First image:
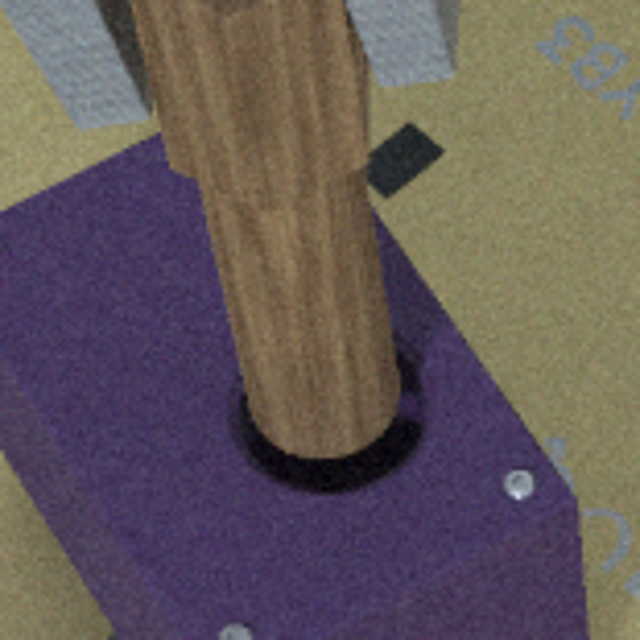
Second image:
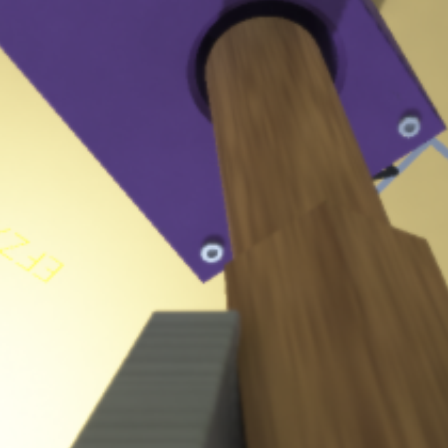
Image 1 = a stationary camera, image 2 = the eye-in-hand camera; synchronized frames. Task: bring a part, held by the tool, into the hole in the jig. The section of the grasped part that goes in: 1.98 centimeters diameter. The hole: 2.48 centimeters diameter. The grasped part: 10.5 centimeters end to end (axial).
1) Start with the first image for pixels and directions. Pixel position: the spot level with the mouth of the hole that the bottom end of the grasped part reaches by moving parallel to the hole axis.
(326, 400)
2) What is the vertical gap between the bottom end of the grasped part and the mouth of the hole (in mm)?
0
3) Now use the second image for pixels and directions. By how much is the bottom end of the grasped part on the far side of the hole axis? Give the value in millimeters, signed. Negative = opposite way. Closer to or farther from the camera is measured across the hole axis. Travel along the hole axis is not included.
-1
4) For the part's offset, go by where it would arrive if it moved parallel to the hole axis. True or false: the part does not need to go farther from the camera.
False
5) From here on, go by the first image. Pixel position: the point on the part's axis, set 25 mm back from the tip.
(306, 301)
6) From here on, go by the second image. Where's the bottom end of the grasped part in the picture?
(263, 67)
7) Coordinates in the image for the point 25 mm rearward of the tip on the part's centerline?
(282, 134)
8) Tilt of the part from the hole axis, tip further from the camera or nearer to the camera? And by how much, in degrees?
0.4° further
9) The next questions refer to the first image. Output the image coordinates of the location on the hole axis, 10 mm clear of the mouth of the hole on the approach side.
(324, 366)
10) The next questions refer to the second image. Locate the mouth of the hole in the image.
(268, 69)
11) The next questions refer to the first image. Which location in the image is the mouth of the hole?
(332, 404)
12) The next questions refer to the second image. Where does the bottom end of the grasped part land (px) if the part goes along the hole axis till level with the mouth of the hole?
(263, 66)
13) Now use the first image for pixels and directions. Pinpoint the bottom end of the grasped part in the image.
(326, 399)
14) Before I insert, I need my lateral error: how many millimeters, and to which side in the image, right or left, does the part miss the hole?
1 mm, left
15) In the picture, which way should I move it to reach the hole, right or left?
right
